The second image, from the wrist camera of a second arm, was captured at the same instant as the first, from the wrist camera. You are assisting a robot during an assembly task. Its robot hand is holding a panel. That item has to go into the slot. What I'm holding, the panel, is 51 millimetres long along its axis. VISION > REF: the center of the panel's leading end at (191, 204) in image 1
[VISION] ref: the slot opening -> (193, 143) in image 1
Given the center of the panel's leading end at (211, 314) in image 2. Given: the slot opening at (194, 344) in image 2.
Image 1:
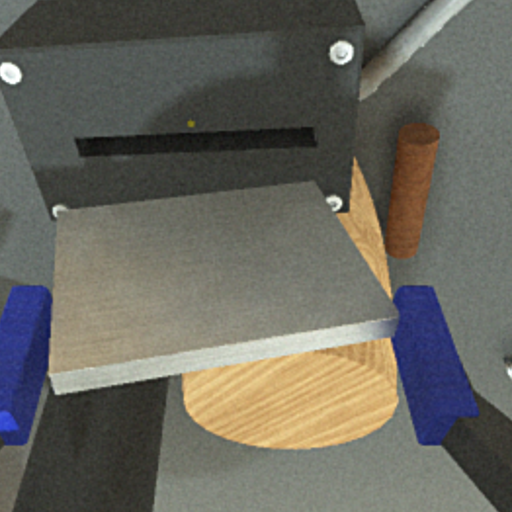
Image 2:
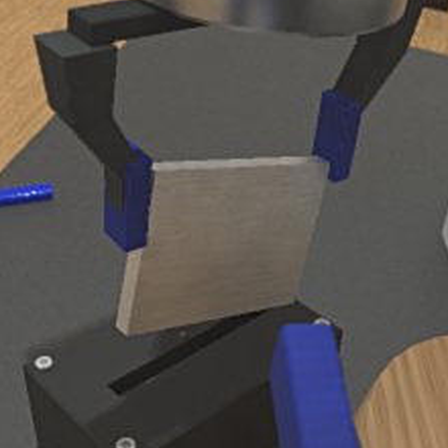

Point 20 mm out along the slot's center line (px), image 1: (185, 184)
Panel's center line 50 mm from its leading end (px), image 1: (233, 351)
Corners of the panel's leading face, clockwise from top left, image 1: (57, 210), (313, 180), (311, 198), (62, 229)
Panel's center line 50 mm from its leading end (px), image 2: (245, 165)
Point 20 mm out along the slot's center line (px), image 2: (194, 297)
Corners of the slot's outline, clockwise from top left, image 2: (106, 384), (260, 298), (272, 307), (118, 395)
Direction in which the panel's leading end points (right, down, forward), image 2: [-0.15, 0.90, 0.42]
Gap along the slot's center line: 18.0 mm
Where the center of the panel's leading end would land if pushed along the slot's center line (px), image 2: (210, 356)
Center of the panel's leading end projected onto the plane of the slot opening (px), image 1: (197, 166)
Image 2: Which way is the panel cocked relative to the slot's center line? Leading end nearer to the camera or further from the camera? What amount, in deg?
Nearer, 11.4 degrees
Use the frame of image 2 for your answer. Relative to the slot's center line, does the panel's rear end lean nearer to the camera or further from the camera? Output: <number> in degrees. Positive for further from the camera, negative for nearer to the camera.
11.4
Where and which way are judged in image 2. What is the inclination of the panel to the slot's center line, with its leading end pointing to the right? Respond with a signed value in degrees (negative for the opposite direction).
-10.9
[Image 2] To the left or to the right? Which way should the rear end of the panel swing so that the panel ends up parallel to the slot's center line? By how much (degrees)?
Left, 10.9 degrees
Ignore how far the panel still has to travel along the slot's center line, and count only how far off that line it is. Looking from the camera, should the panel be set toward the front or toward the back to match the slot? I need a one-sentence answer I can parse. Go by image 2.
It should be set toward the back.
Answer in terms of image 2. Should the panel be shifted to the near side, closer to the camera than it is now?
No
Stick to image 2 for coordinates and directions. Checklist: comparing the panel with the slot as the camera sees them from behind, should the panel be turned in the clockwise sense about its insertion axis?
No
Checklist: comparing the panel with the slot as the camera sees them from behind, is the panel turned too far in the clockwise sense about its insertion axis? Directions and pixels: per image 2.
Yes
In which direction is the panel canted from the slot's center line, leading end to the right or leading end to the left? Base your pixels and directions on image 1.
Left
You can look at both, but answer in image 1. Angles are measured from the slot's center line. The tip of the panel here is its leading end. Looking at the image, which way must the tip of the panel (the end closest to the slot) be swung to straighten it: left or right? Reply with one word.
right
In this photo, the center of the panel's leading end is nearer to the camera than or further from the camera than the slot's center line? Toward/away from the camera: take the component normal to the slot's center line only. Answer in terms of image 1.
Further
